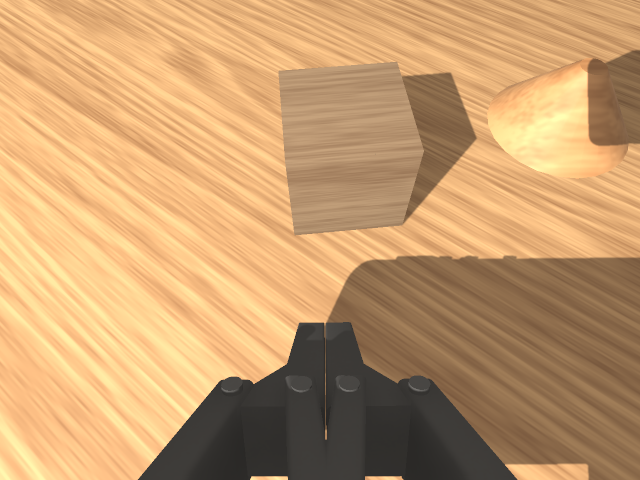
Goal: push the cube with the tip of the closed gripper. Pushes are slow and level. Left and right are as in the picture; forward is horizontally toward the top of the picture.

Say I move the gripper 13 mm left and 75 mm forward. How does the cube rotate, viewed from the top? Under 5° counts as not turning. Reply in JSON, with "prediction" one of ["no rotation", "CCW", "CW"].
{"prediction": "CW"}
